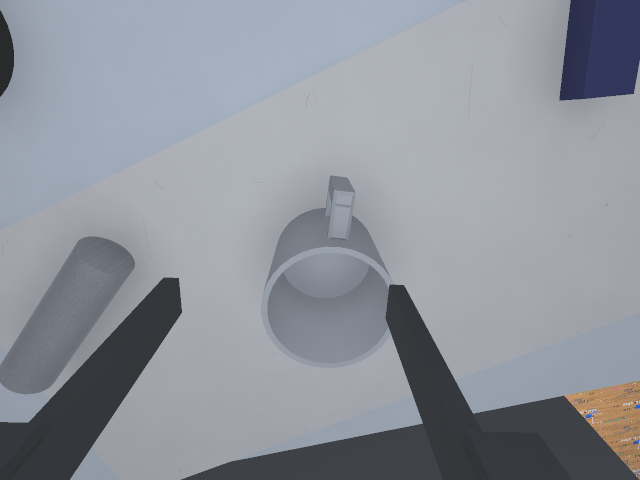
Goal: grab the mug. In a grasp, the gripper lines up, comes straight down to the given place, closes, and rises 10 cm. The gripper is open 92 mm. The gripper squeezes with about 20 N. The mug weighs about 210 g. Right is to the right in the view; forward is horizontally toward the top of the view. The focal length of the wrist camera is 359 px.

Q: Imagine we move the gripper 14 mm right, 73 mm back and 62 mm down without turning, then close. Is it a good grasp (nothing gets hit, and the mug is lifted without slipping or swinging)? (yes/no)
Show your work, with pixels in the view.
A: Open fingertips: [247, 348] and [382, 351]
Their height above the table: 60 mm
Way in: clear.
The fingers overlap it by 26 mm from their tips.
They only catch its edge, so the first finger pushes it aside.
Answer: no
